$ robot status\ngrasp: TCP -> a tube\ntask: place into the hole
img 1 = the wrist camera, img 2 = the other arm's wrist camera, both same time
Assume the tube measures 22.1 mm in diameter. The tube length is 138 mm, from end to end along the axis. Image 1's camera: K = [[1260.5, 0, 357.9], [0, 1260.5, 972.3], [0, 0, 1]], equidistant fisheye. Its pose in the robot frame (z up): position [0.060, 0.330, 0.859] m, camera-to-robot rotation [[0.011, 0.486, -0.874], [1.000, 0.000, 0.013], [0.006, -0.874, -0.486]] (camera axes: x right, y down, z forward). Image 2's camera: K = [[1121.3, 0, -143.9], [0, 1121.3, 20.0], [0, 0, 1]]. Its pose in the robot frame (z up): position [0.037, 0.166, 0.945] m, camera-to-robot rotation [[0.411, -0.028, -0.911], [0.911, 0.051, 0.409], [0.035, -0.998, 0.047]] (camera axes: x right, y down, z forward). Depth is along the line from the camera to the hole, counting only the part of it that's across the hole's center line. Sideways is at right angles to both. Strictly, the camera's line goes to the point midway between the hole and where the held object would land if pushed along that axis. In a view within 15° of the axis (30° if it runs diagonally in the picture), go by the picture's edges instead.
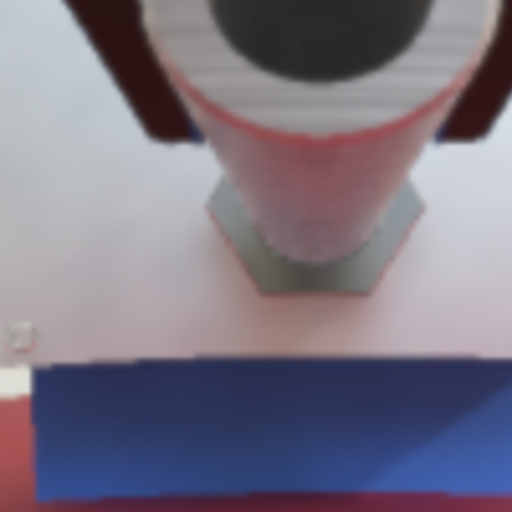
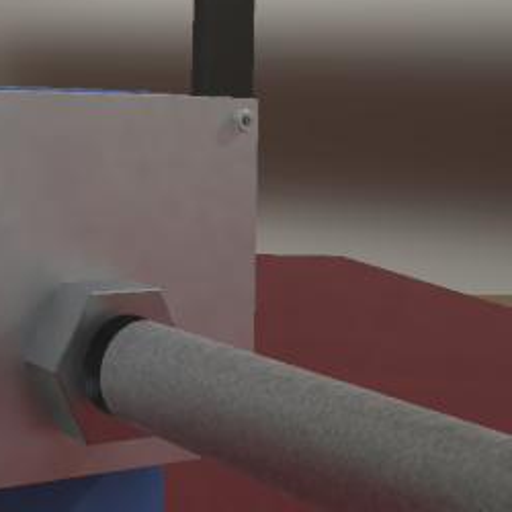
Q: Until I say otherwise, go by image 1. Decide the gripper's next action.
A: It's lined up and straight, so guide it straight in.
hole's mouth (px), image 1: (316, 203)
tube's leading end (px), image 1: (316, 200)
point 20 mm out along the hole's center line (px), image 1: (316, 191)
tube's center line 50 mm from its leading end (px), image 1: (316, 161)
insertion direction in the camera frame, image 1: [-0.03, -0.49, 0.87]
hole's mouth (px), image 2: (125, 365)
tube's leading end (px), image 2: (141, 372)
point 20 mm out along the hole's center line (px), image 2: (188, 390)
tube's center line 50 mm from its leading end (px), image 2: (330, 444)
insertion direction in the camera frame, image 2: [-0.43, 0.03, 0.90]
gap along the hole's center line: 5 mm
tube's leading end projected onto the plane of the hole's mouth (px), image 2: (125, 365)
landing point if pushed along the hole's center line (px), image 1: (316, 203)
